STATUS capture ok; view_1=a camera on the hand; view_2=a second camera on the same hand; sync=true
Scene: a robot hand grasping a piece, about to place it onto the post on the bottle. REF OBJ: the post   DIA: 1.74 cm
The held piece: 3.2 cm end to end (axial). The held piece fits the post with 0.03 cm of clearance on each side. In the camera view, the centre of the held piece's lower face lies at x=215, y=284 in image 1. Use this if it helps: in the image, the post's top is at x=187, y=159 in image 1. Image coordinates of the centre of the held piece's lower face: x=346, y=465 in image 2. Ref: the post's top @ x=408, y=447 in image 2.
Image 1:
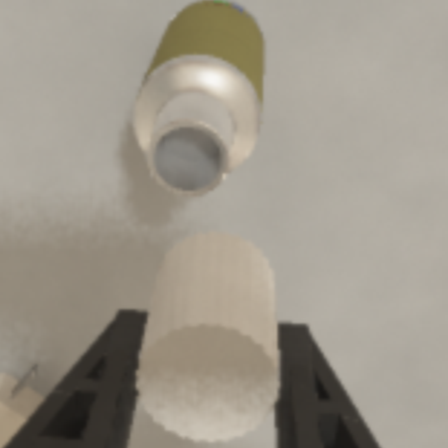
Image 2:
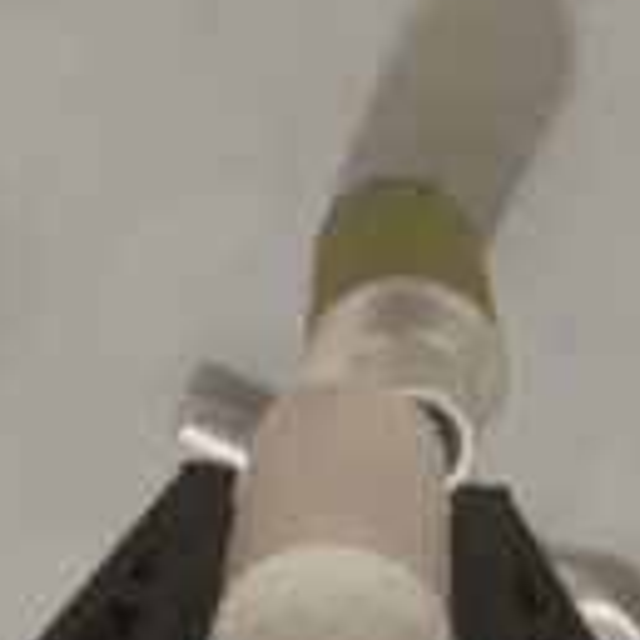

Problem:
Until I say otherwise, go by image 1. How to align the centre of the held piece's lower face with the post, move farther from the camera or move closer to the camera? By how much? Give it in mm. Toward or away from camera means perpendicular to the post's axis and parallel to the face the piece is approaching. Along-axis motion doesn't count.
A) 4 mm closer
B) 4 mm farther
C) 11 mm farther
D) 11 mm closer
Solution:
D

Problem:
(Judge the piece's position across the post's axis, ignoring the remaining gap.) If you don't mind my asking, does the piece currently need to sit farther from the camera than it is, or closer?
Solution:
closer

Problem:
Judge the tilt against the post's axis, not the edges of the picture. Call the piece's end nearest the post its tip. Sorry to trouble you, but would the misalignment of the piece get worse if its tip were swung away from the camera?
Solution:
Yes

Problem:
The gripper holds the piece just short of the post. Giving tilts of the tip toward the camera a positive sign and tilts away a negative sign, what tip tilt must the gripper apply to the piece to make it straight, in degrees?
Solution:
+3.7°

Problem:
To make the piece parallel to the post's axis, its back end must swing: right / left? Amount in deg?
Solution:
Left, 1.0°
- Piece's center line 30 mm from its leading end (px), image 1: x=207, y=379
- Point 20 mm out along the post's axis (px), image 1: x=177, y=202
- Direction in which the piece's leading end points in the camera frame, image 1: [0.10, -0.46, 0.88]
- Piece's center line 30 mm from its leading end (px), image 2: x=332, y=635
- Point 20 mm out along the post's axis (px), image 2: x=412, y=522
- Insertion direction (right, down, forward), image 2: [0.07, -0.41, 0.91]
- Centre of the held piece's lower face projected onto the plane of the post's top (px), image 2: x=349, y=361
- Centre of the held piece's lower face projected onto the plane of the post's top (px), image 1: x=224, y=212

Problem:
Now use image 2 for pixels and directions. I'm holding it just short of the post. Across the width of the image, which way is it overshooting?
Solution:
To the left.

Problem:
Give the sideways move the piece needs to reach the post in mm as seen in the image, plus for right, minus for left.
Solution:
+7 mm
